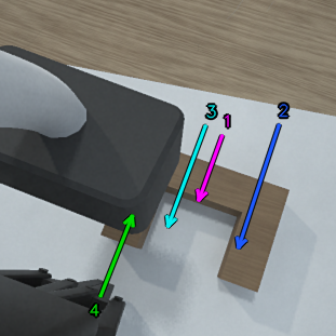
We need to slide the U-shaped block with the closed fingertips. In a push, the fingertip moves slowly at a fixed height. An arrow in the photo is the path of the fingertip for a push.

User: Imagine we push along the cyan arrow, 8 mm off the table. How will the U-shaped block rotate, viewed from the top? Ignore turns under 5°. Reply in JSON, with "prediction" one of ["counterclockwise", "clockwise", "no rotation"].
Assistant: {"prediction": "counterclockwise"}
